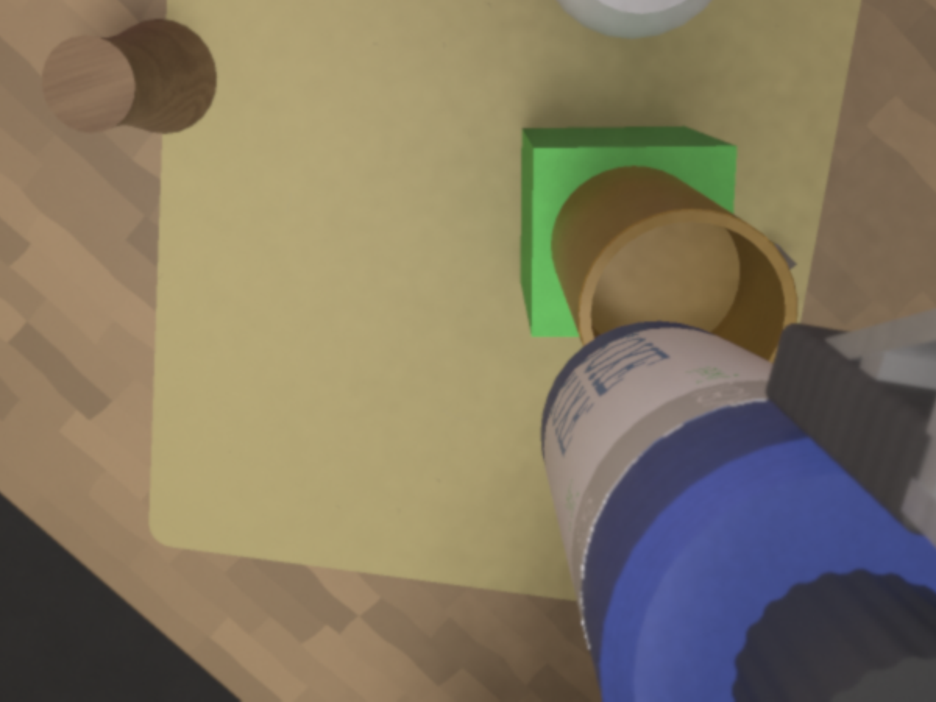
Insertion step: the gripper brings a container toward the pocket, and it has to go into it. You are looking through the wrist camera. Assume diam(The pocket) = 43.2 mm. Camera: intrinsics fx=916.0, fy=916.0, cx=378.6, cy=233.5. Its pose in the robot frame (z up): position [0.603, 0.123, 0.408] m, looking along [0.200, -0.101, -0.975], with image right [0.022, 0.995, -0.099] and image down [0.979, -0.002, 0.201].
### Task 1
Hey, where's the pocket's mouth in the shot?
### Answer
[686, 314]
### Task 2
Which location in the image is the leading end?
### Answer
[655, 433]
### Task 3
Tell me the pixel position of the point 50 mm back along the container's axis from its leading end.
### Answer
[754, 558]
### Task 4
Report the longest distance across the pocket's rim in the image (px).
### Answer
195 px
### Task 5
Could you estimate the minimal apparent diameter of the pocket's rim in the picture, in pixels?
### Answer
180 px
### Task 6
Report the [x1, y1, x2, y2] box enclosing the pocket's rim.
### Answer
[591, 222, 785, 402]
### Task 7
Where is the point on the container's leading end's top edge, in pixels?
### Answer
[658, 333]
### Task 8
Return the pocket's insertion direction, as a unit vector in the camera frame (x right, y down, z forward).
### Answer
[0.10, -0.20, 0.97]
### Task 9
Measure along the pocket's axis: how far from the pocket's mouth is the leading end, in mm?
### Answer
76.8 mm
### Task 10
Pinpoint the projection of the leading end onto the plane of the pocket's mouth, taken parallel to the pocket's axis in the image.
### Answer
[590, 295]
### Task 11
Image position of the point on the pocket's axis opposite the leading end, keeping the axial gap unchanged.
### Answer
[806, 464]
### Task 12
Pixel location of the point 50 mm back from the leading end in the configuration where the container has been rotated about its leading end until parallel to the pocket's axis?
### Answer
[759, 652]
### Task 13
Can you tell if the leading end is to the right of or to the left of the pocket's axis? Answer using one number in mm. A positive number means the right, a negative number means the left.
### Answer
-21.8
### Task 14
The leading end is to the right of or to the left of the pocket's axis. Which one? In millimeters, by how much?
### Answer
left, 21.8 mm
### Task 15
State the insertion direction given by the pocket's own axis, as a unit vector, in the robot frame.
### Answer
[0.00, 0.00, -1.00]
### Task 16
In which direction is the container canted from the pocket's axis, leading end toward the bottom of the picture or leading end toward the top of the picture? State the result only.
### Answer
down
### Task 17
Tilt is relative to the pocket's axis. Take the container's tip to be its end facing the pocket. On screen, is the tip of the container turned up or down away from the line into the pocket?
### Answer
down
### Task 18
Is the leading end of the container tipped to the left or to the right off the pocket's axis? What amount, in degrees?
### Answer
right, 1°
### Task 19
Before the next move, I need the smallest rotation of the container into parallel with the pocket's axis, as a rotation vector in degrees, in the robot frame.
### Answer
[-1, 11, 0]
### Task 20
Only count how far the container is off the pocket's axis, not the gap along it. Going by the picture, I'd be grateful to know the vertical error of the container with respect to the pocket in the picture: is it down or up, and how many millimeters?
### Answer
Up, 3.9 mm
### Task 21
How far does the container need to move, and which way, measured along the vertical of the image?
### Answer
3.9 mm toward the bottom
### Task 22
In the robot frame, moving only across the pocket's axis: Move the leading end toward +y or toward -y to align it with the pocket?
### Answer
+y
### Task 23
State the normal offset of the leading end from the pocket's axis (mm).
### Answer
22.2 mm
